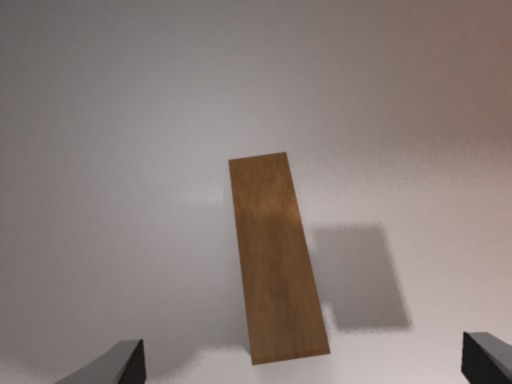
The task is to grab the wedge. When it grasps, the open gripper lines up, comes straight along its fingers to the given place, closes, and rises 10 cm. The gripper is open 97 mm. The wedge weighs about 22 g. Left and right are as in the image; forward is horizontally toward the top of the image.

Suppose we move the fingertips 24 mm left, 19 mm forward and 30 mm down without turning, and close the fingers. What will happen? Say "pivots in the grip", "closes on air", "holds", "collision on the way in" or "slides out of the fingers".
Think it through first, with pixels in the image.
Open fingertips: (109, 304) and (359, 298)
Their height above the table: 9 mm
Way in: clear.
The fingers overlap it by 26 mm from their tips.
Width at the pads: 28 mm
Once gripped, the pads press on it head-on.
Weight: about 22 g
Center of mass: (276, 274)
The pads can hold that.
Answer: holds

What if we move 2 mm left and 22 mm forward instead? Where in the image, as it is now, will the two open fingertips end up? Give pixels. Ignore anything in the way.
(143, 286) and (444, 278)
